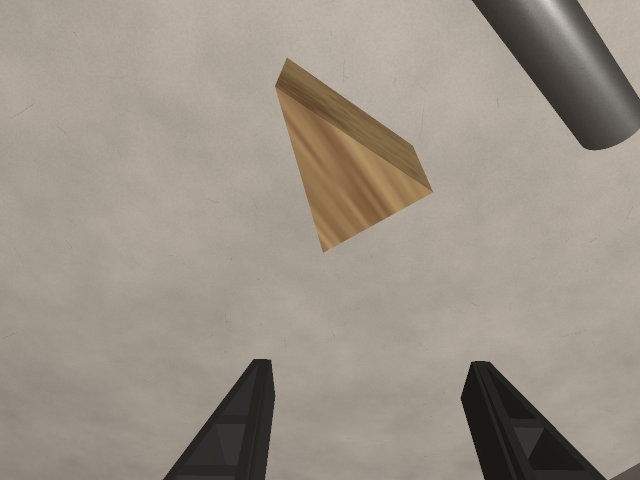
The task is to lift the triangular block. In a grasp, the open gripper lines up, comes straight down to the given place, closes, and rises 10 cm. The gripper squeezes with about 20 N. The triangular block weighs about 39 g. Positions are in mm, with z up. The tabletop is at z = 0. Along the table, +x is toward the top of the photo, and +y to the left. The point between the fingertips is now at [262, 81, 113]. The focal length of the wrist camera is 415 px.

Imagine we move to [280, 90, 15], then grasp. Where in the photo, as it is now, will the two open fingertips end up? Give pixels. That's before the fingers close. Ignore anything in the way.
[275, 153] and [388, 153]

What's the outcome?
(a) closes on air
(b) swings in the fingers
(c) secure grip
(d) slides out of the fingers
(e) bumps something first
e

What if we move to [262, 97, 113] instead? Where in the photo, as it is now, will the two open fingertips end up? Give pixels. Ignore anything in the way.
[208, 377] and [398, 379]

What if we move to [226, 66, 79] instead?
[332, 364] and [462, 365]

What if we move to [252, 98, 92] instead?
[227, 340] and [382, 342]
